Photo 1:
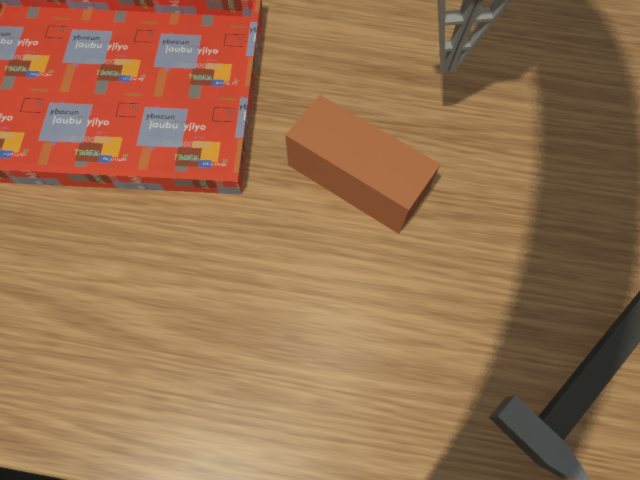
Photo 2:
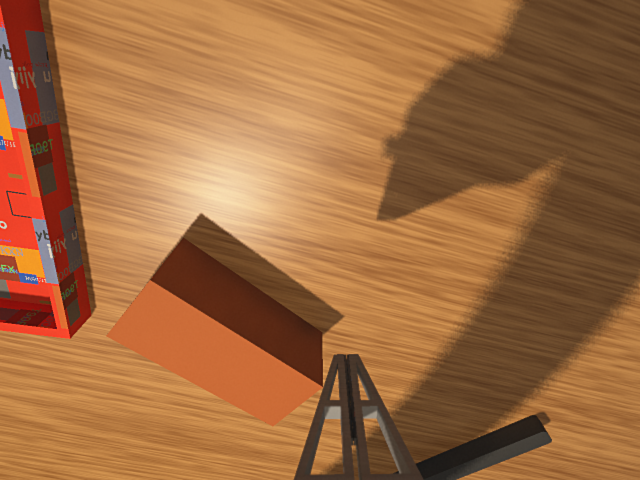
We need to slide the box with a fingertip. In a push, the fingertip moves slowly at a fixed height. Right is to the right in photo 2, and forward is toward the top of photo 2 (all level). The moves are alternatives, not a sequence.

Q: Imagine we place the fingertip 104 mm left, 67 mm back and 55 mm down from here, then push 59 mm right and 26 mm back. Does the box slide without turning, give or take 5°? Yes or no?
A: No

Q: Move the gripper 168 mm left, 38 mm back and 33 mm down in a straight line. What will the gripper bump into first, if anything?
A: Nothing

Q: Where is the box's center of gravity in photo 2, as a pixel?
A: [229, 333]

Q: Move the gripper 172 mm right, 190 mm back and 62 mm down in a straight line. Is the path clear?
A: Yes.

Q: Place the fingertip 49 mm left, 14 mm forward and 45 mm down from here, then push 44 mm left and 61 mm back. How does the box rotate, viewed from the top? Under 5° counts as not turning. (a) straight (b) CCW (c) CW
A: b

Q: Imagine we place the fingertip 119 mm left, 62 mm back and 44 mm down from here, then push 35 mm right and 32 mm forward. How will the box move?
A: It slides, and turns clockwise by about 25° (seen from above).
